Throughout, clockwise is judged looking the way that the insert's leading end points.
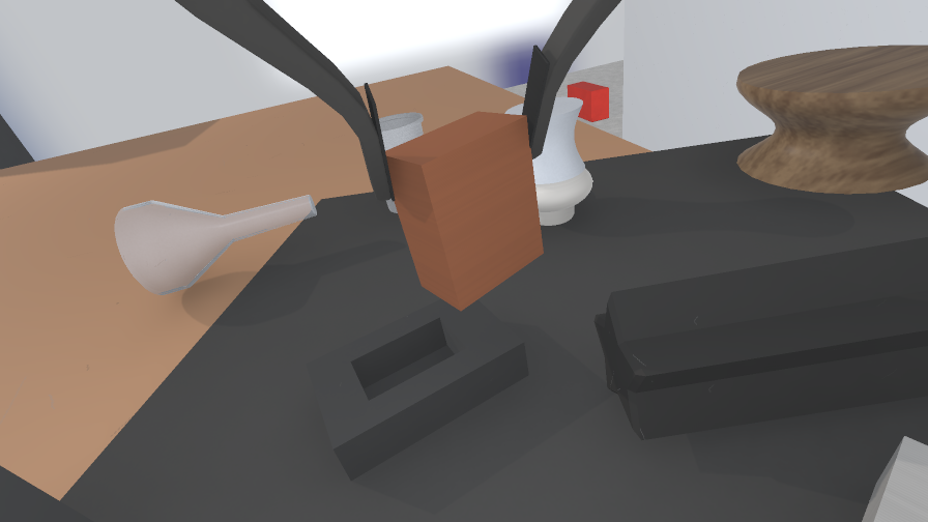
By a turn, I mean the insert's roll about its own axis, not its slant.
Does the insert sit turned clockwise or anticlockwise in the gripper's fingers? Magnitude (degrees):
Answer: 20.8° anticlockwise

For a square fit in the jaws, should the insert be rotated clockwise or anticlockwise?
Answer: Clockwise
